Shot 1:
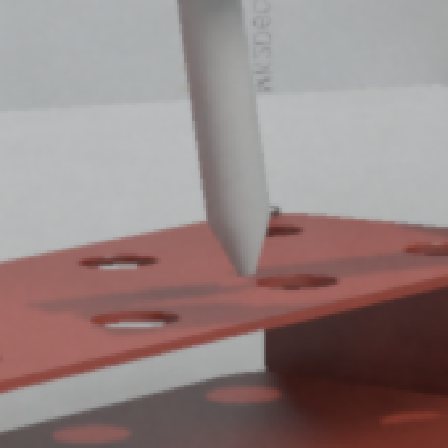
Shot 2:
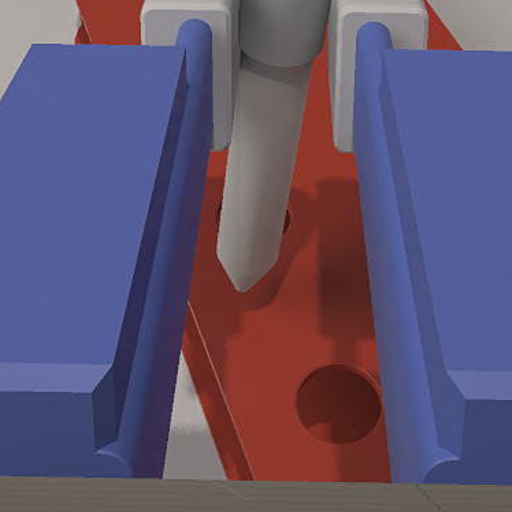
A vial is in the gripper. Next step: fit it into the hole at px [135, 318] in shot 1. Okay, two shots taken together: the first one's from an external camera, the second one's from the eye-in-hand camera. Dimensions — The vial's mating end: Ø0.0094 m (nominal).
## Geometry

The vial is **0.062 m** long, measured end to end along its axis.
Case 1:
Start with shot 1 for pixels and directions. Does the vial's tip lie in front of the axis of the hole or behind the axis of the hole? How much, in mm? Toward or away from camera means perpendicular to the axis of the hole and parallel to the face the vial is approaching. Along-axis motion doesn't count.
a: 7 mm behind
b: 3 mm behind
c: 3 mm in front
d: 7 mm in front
a
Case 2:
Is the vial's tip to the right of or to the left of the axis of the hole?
Right
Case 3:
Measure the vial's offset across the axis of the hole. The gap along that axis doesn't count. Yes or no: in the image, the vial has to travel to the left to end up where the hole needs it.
Yes
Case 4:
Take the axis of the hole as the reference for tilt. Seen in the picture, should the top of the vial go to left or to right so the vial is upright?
right
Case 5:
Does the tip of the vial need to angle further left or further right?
Further left
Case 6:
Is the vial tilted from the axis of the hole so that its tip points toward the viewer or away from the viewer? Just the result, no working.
Toward
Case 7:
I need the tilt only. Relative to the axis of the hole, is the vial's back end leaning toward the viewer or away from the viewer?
Away
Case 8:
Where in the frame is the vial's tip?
[246, 274]
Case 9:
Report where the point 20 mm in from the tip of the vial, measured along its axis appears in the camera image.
[228, 138]
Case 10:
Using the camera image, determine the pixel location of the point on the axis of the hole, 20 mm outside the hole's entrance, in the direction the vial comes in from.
[130, 180]
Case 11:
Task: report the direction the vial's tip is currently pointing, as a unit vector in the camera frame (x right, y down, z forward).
[0.14, 0.99, 0.04]
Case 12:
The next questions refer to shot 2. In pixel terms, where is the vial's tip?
[242, 285]
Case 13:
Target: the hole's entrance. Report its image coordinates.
[254, 215]
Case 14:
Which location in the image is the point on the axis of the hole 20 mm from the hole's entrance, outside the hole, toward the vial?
[253, 136]
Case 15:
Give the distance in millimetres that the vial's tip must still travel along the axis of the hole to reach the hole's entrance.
5 mm
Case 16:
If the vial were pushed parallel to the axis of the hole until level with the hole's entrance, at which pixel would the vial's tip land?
[242, 303]
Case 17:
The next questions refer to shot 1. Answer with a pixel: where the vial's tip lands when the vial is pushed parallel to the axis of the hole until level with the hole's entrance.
[247, 307]
